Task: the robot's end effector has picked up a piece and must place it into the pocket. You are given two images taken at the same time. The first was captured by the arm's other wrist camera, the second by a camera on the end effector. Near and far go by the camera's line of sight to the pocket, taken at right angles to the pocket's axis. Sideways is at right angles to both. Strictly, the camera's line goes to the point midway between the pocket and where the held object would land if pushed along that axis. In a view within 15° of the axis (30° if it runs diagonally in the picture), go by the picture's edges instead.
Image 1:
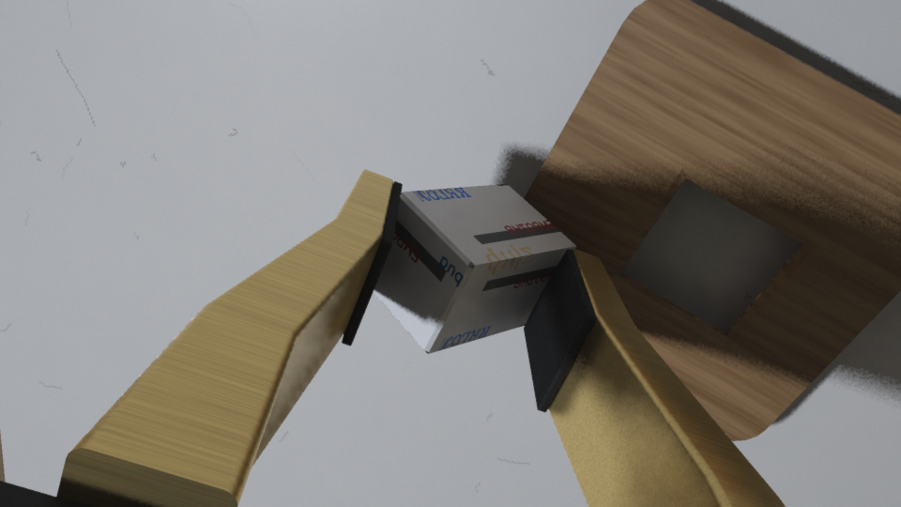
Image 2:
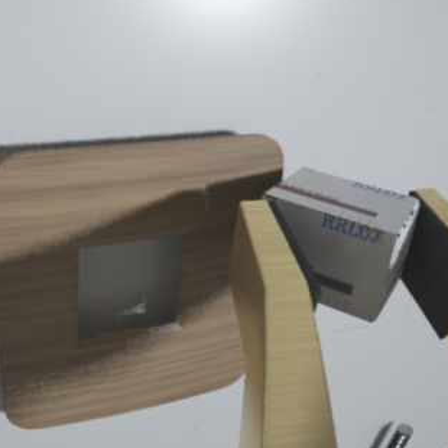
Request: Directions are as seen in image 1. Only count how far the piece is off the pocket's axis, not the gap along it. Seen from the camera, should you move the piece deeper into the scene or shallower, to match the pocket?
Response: Shallower
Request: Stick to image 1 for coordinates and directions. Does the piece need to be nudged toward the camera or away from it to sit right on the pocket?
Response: Toward it
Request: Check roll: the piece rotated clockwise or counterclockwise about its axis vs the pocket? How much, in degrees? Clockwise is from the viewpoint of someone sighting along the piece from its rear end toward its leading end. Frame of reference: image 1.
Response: Counterclockwise, 1°
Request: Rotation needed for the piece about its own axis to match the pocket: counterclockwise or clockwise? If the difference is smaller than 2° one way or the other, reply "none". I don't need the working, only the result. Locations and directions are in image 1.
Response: none
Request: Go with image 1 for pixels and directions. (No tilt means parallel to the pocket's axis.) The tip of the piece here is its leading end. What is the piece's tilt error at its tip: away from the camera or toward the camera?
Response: The tip is off by 9° away from the camera.
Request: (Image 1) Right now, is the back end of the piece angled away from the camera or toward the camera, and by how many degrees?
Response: Toward the camera, 9 degrees
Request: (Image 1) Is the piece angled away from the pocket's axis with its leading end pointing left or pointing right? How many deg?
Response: Right, 27°
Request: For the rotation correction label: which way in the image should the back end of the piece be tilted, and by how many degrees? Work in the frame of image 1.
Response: Right, 27°
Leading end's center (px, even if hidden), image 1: (519, 253)
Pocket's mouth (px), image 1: (706, 262)
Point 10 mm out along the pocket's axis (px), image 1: (704, 282)
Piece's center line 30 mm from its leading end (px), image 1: (428, 270)
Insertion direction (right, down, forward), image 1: [0.33, -0.43, 0.84]
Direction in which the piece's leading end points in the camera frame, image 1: [0.68, -0.12, 0.72]
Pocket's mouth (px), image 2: (132, 291)
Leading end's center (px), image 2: (276, 219)
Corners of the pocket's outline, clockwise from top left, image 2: (79, 250), (186, 235), (177, 324), (79, 342)
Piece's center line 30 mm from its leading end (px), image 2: (383, 254)
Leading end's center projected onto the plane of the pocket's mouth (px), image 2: (261, 209)
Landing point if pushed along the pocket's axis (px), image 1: (527, 241)
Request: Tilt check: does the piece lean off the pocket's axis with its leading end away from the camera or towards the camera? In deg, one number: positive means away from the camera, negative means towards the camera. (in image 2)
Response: -22
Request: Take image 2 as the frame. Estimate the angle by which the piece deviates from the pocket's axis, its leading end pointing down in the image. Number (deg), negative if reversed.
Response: 19
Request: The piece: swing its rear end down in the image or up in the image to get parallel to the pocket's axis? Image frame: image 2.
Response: Down
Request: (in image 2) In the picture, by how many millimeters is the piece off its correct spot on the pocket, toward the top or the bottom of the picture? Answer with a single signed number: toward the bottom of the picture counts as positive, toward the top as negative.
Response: -38.9 mm
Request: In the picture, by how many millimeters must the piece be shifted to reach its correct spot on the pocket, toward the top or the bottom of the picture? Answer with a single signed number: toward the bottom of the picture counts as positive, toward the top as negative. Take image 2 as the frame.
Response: +38.9 mm
